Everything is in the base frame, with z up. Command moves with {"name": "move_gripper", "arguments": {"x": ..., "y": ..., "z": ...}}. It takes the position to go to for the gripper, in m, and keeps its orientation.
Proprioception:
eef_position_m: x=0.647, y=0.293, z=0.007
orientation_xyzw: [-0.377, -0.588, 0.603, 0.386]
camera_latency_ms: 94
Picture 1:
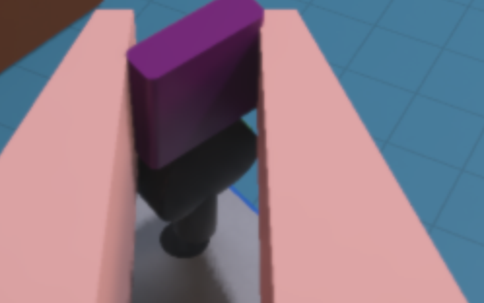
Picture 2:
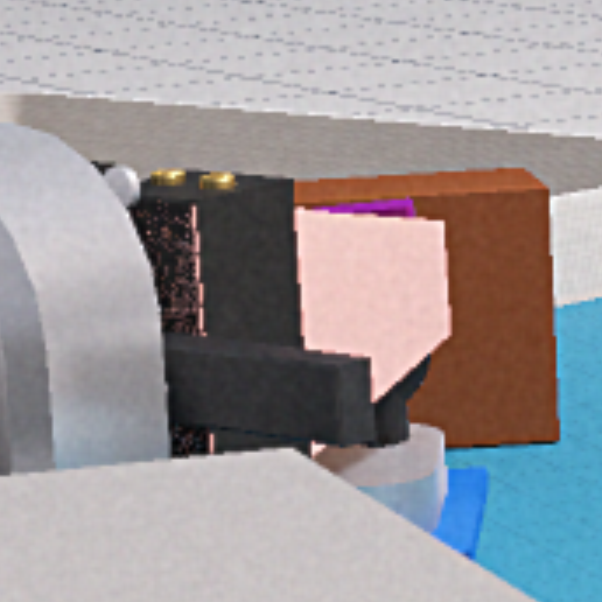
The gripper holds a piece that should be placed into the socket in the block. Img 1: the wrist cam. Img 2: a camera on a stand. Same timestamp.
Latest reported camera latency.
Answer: 94 ms
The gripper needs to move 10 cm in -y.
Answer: {"name": "move_gripper", "arguments": {"x": 0.647, "y": 0.193, "z": 0.007}}
